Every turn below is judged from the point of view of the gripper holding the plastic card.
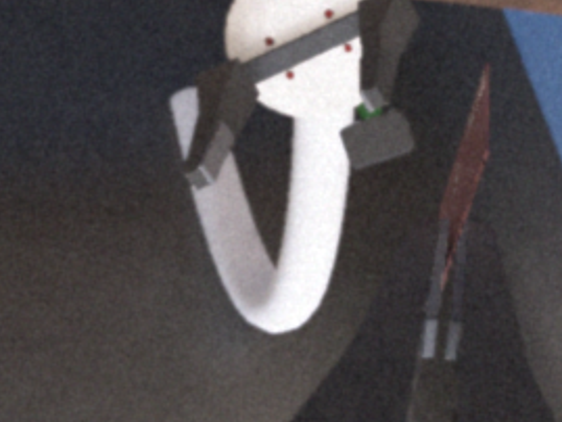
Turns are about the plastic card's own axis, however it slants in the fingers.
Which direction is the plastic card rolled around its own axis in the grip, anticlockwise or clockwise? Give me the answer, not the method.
Clockwise
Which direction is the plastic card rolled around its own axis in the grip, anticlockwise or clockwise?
Clockwise
